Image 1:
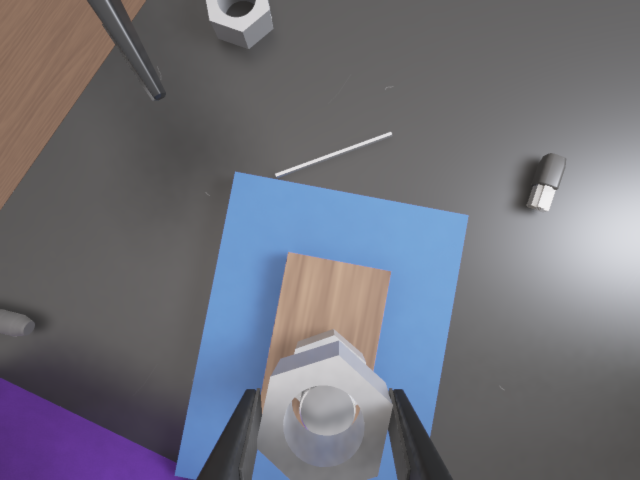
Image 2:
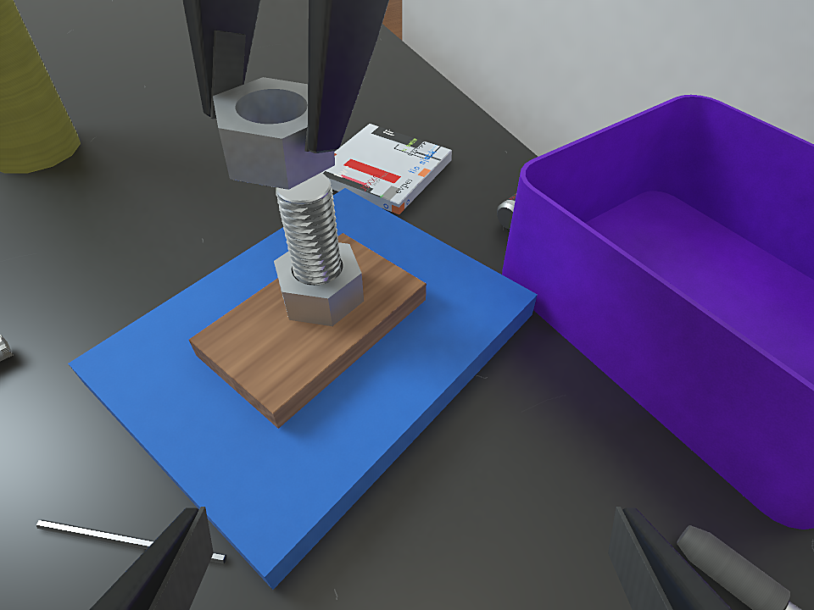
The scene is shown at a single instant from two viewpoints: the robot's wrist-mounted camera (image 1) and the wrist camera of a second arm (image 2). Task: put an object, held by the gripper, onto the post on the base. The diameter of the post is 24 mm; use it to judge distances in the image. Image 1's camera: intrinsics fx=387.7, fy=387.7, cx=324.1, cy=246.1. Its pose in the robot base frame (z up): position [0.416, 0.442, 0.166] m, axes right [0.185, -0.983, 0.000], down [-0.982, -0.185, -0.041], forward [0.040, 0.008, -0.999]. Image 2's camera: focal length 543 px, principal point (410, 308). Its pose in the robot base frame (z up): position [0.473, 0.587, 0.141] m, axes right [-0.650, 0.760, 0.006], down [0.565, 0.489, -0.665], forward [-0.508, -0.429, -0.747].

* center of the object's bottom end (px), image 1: (326, 400)
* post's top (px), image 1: (327, 410)
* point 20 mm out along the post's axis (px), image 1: (327, 432)
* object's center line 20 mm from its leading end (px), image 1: (323, 425)
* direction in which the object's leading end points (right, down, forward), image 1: [0.04, 0.01, 1.00]
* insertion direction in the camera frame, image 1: [0.00, 0.04, 1.00]
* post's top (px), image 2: (303, 184)
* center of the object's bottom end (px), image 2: (279, 156)
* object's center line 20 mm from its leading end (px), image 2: (272, 106)
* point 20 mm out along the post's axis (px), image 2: (296, 142)
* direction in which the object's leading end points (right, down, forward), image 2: [-0.06, 0.67, 0.74]
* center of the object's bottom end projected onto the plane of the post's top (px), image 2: (287, 199)
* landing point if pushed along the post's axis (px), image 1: (326, 383)

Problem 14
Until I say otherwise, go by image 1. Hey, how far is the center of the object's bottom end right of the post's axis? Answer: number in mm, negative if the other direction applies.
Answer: -0.4

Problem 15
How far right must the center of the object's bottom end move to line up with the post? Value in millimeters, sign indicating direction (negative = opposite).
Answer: 0.4

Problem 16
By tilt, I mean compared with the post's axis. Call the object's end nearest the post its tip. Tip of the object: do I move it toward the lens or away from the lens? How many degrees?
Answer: Away from the lens, 2°

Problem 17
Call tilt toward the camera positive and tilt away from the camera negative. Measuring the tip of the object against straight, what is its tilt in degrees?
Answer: +2°

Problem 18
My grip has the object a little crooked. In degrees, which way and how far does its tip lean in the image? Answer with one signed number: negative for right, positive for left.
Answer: -2°

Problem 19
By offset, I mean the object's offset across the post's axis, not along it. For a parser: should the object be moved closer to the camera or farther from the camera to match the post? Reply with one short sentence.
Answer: It should be moved farther from the camera.

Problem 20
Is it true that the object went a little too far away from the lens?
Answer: No
